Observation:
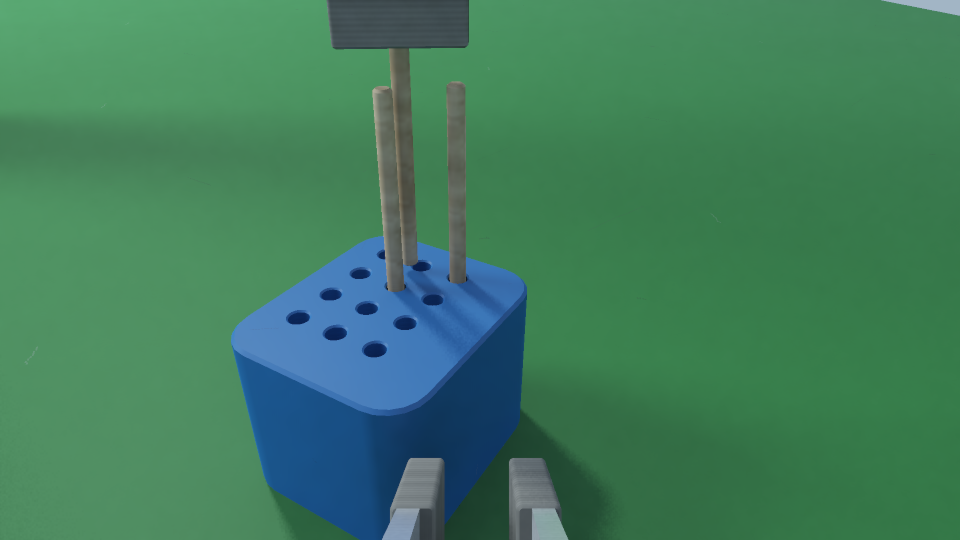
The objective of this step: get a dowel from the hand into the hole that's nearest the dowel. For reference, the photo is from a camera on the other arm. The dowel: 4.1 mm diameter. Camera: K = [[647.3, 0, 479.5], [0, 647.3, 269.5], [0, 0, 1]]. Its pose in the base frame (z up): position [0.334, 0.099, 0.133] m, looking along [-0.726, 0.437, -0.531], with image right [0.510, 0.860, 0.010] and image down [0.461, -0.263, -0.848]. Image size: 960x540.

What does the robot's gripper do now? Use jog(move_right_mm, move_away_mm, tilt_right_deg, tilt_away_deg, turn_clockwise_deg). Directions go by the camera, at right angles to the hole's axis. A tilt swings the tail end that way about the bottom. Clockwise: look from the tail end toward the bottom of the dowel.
jog(3.0, 1.8, 0, 5, 0)
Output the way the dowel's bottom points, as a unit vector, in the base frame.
[-0.08, 0.03, -1.00]
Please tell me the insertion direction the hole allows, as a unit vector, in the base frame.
[0.00, 0.00, -1.00]
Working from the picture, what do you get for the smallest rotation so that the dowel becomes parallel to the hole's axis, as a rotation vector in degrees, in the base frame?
[-2, -5, 0]
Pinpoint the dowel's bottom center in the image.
(409, 262)
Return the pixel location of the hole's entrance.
(421, 265)
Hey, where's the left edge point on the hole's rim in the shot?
(412, 265)
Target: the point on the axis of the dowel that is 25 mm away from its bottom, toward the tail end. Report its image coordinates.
(405, 176)
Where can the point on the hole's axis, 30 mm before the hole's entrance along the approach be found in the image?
(416, 157)
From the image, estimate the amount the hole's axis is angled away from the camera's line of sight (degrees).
58
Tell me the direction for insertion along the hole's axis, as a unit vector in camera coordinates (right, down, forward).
[-0.01, 0.85, 0.53]
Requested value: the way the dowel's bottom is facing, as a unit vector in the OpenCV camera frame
[-0.02, 0.80, 0.60]
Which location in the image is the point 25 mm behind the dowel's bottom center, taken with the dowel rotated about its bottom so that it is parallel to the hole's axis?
(404, 172)
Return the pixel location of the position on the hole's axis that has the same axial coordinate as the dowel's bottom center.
(421, 258)
